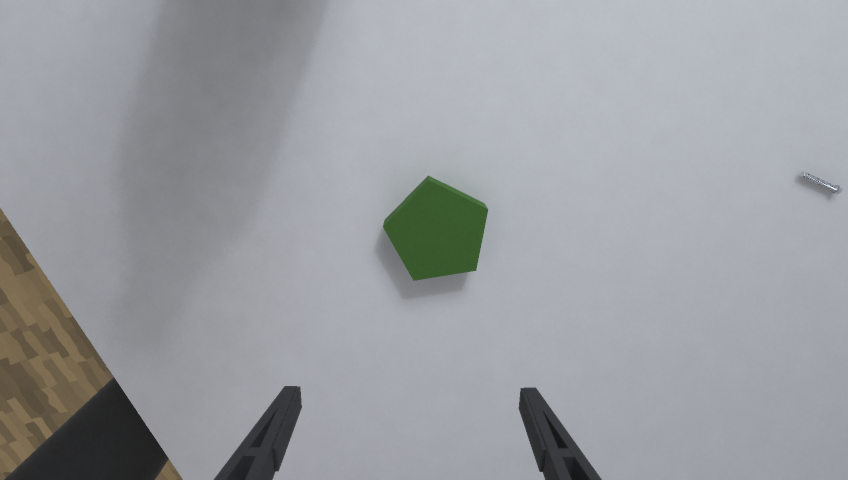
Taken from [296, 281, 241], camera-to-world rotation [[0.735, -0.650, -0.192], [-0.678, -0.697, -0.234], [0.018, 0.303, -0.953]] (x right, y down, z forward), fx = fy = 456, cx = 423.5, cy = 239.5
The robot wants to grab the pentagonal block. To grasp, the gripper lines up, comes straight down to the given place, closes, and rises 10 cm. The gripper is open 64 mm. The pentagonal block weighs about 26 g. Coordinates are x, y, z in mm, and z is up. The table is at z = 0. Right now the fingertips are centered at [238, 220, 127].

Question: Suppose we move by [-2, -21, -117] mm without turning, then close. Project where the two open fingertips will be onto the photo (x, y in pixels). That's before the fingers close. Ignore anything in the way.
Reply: [377, 288] and [493, 289]

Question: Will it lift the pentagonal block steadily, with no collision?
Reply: No.
